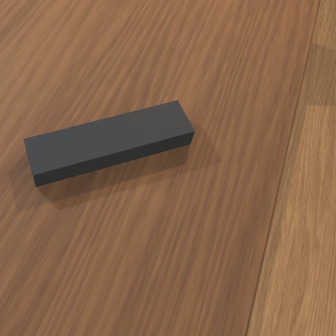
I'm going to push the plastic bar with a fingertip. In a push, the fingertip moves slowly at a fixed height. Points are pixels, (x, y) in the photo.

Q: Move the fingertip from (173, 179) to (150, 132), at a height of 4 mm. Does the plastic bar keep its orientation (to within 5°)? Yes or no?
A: No

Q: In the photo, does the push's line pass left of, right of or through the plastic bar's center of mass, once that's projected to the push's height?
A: Right of it

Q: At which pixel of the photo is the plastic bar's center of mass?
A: (110, 141)
